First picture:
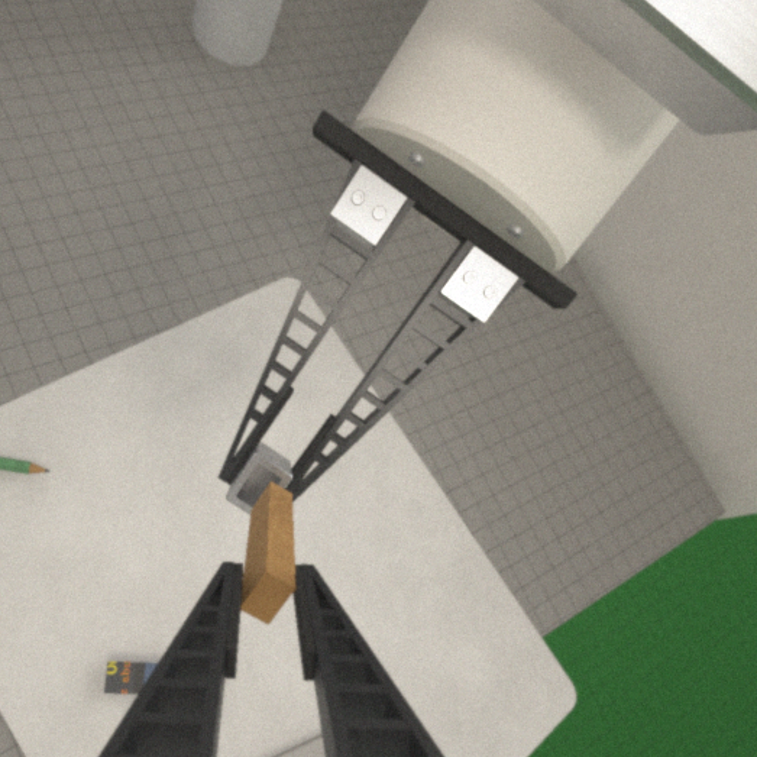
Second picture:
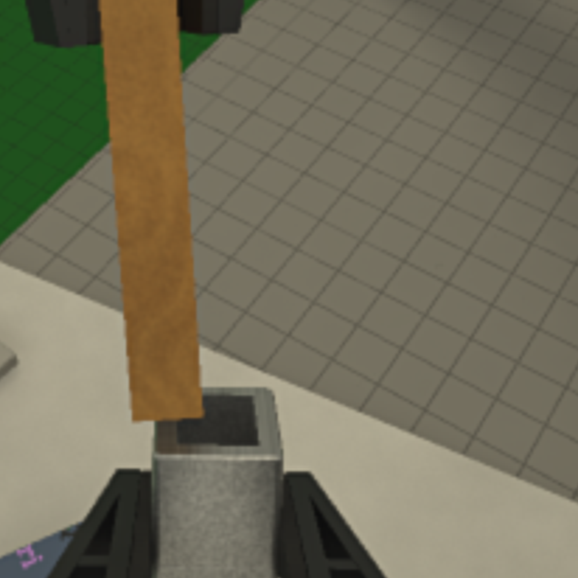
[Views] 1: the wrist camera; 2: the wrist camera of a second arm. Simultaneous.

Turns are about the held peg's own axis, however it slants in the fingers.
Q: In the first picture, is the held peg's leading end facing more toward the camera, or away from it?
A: away
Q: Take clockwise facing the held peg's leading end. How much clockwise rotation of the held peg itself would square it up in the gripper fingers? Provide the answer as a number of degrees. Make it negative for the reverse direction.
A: 30
